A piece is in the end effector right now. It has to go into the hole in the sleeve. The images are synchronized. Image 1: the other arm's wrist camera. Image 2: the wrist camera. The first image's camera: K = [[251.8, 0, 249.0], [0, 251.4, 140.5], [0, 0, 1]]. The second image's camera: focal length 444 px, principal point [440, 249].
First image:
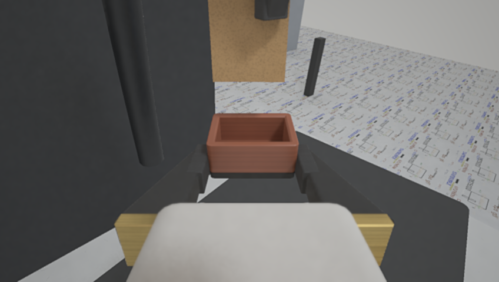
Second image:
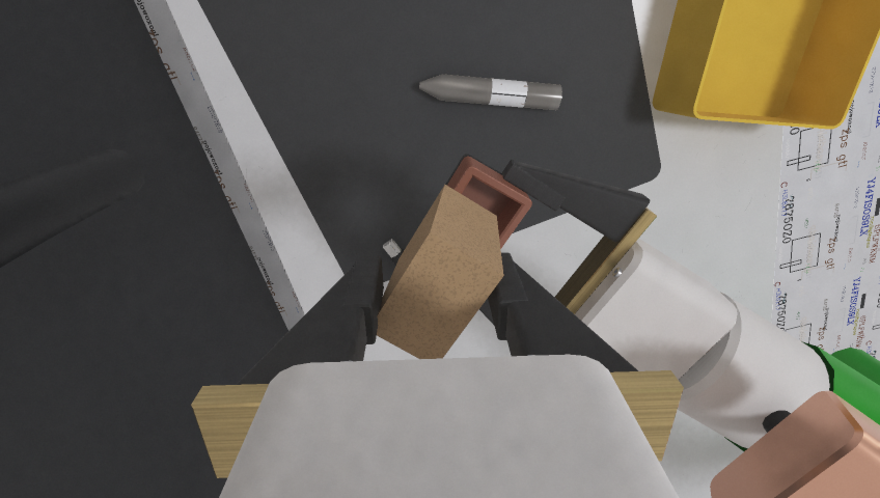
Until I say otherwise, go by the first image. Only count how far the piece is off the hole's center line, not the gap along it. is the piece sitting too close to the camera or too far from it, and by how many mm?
too far from the camera, 15.1 mm
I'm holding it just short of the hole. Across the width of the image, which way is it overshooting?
To the left.
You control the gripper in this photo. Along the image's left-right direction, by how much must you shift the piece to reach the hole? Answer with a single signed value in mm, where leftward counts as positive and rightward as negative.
-2.0 mm
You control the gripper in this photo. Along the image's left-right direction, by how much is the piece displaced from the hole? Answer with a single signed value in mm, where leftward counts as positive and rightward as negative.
+2.0 mm
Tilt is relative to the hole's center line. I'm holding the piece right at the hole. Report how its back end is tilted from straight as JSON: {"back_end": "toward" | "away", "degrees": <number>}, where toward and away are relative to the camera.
{"back_end": "away", "degrees": 8}
